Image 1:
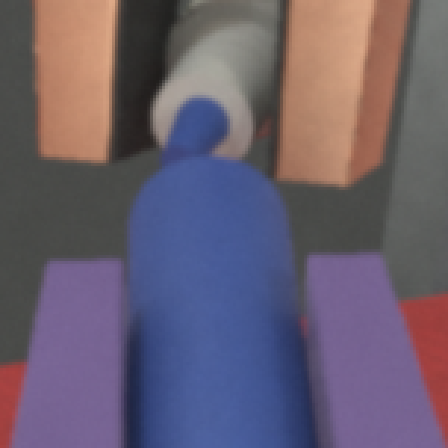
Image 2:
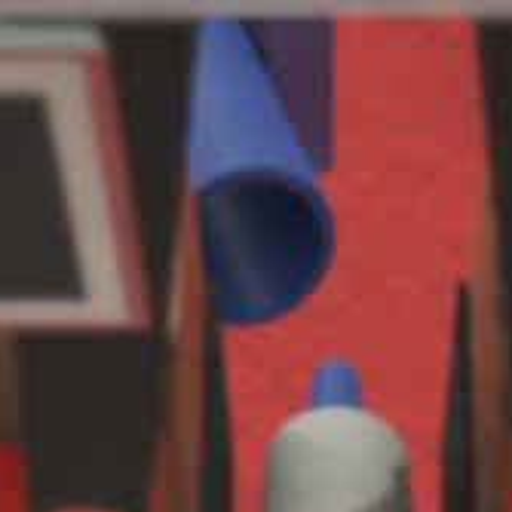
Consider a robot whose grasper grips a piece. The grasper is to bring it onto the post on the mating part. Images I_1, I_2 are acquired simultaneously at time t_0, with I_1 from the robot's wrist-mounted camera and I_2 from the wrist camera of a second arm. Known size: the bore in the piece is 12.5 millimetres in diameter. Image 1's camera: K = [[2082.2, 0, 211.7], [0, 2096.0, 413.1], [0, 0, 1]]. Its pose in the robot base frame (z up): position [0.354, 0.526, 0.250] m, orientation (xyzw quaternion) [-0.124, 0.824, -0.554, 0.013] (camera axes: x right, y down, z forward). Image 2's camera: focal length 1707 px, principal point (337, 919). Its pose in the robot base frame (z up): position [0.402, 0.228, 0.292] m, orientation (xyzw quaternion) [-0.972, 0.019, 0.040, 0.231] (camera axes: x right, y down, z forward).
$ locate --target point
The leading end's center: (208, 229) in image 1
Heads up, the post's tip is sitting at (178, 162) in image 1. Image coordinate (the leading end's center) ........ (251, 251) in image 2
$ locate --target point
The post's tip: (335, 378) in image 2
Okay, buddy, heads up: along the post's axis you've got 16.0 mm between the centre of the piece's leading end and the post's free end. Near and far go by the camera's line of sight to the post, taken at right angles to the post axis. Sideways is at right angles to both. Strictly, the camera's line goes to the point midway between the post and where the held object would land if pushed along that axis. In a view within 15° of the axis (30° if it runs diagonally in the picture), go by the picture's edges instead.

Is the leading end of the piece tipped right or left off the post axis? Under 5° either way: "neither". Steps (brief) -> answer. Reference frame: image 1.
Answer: Leading end at (208, 229)
30 mm back along its center line: (218, 389)
If it were straight, that would be at (122, 382)
The difference has a component of 85.9 px right
At about 12.3 px/mm, that's 85.9 / 12.3 = 7.0 mm
Its tail end leans asin(7.0 / 30) = 13° that way, so its leading end points left
Answer: Left
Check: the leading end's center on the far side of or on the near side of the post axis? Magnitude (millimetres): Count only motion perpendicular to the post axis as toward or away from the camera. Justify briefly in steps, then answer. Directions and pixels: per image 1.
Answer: Image 1: leading end at (208, 229), post at (178, 162)
Image 2: leading end at (251, 251), post at (335, 378)
Let g be the gap along the axis, d the offset away from image 1's camera, and s the offset to the right in image 1
s ≈ 5.8 mm
In image 1 it looks 3.7 mm out along the axis: 0.46 g + 0.89 d - 0.03 s = 3.7
In image 2 it looks 10.3 mm out along the axis: 0.6 g - 0.7 d - 0.38 s = 10.3
Solving: g = 16.2 mm, d = -4.0 mm
Answer: Near side, 4.0 mm
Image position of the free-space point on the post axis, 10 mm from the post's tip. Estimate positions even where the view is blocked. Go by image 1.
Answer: (152, 202)
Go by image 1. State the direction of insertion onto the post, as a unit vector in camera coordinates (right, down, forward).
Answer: [0.23, -0.49, 0.84]
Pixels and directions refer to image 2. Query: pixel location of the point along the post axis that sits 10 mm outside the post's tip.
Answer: (334, 301)
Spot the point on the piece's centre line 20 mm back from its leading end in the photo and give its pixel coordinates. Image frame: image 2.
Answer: (199, 128)
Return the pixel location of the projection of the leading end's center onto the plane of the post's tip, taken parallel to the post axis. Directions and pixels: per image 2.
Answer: (246, 371)
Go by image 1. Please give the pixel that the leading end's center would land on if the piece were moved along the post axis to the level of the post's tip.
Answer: (245, 162)
